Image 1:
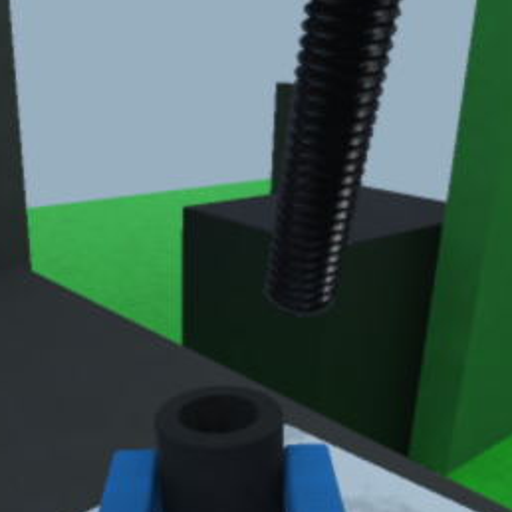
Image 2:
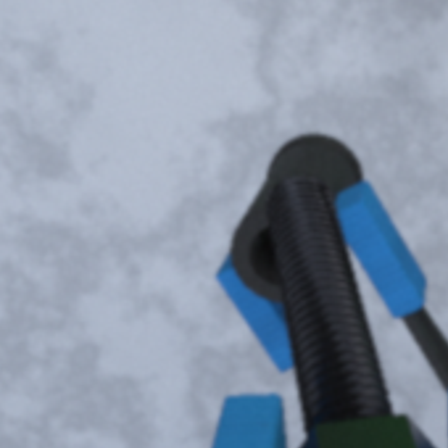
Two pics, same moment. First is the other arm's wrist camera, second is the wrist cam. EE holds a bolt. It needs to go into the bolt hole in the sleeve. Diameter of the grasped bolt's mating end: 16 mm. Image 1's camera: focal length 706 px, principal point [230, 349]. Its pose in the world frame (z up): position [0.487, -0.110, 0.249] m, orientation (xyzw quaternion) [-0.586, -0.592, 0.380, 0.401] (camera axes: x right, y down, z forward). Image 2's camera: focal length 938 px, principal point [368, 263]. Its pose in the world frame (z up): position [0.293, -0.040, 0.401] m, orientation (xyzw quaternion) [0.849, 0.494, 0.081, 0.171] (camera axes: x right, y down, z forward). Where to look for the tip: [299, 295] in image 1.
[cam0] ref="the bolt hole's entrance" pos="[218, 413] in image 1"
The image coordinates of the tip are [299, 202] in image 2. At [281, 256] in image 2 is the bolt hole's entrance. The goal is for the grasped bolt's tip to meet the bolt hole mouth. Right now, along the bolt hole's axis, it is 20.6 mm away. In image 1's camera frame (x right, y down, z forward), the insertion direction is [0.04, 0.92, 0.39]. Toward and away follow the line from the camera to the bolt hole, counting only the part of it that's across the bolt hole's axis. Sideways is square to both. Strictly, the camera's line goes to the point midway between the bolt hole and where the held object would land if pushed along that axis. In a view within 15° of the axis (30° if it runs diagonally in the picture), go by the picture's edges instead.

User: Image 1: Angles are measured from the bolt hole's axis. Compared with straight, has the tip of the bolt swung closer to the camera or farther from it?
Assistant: farther
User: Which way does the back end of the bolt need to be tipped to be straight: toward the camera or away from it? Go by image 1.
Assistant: The back end needs to be tipped away from the camera.
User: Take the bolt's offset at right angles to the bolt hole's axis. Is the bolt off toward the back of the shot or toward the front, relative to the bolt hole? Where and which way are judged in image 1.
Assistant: Toward the back
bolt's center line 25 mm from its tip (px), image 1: [317, 196]
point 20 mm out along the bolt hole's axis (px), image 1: [214, 325]
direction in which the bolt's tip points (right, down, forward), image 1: [-0.08, 0.72, 0.69]
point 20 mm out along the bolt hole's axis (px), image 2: [267, 289]
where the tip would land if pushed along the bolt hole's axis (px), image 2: [312, 173]
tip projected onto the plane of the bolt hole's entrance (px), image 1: [299, 379]
